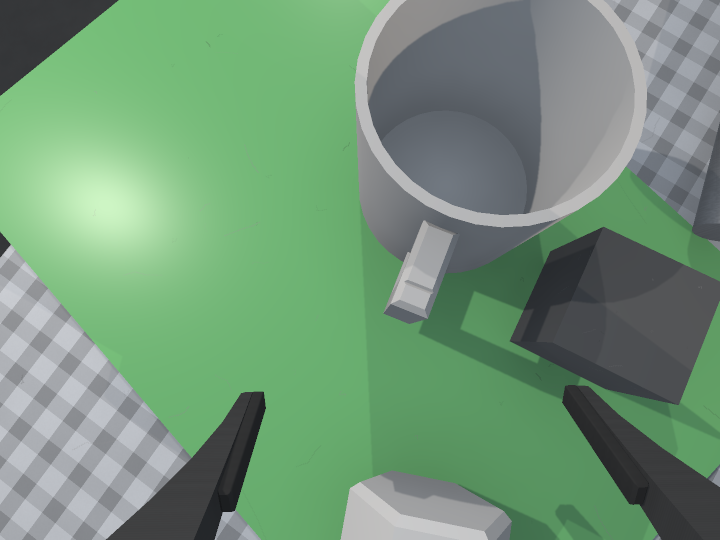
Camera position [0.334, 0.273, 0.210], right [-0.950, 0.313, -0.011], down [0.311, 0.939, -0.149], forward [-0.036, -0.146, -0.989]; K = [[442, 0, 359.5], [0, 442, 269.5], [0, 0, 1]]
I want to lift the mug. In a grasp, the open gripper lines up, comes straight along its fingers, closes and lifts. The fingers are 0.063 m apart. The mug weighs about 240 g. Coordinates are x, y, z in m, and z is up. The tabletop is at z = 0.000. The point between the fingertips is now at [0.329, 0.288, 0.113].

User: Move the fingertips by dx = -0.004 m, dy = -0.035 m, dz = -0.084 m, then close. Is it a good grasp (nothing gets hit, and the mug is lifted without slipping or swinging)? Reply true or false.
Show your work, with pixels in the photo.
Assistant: Open fingertips: [295, 285] and [448, 282]
Their height above the table: 0.029 m
Way in: clear.
The fingers overlap it by 0.036 m from their tips.
Width at the pads: 0.015 m
Once gripped, the pads press on it head-on.
Weight: about 240 g
Center of mass: [456, 170]
The pads can hold that.
Answer: true
